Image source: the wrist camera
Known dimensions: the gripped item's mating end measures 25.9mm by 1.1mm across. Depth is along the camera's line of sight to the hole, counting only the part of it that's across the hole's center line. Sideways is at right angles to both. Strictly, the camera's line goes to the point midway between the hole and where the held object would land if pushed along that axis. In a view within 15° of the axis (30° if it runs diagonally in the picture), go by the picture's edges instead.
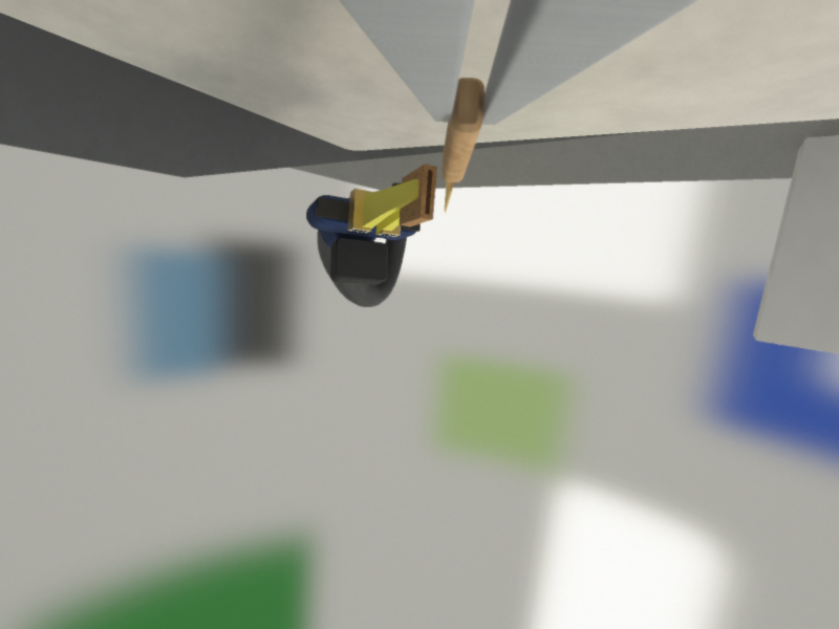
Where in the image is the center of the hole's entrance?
[428, 192]
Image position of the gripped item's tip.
[445, 195]
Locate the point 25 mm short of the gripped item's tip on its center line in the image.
[448, 183]
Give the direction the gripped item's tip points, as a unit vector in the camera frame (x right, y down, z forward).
[0.00, -0.04, 1.00]
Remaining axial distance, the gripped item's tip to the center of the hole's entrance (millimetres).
0.5 mm
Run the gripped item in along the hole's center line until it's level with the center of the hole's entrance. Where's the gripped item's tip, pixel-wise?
[445, 195]
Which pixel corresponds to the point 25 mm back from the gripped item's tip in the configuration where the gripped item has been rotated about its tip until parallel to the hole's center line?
[465, 187]
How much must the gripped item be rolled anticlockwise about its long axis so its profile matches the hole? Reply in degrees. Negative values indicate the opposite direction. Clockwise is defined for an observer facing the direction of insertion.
-1
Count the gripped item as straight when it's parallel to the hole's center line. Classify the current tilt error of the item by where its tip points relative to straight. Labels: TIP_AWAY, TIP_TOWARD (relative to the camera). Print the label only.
TIP_AWAY
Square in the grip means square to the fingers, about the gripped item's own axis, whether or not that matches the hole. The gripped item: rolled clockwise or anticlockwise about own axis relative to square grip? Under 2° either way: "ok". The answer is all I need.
ok
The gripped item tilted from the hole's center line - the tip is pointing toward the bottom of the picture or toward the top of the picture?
Down
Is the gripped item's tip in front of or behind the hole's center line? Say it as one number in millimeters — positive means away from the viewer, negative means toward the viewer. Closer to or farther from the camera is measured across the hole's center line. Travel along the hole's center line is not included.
10.3
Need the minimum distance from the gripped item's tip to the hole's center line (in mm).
11.9
